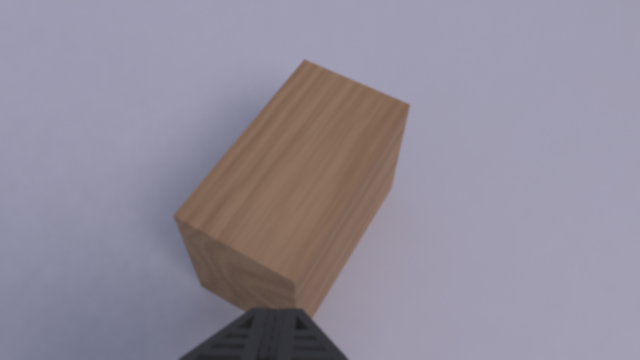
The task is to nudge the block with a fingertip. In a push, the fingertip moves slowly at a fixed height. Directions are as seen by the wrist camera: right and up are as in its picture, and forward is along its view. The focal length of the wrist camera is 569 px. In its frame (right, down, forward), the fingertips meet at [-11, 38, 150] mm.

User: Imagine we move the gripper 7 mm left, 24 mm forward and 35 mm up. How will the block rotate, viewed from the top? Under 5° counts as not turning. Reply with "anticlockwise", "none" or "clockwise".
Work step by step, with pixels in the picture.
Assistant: The push goes from [277, 323] to [258, 188].
In the picture, it goes mostly up.
The center of mass is at [301, 199]. Projected to the push's height, it's at [300, 163].
The push's line passes left of the center of mass.
Pushing up, left of the center of mass, turns it clockwise.
Answer: clockwise

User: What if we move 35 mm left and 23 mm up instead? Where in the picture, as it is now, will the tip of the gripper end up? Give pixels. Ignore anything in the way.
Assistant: [144, 236]

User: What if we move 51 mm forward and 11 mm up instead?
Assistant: [288, 255]

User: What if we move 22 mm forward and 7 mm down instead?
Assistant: [282, 328]
